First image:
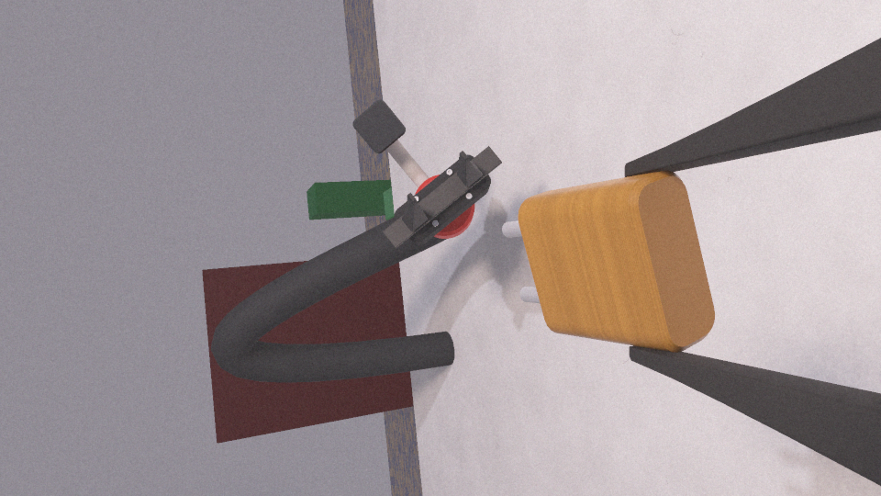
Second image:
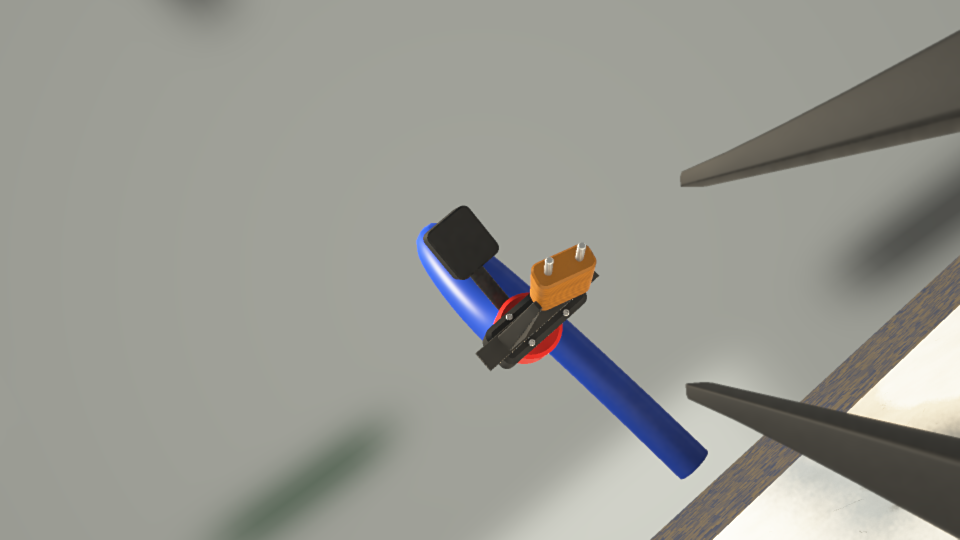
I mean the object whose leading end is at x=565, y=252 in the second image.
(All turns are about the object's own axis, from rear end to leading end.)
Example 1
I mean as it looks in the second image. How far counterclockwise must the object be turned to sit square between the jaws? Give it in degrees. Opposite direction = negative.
16
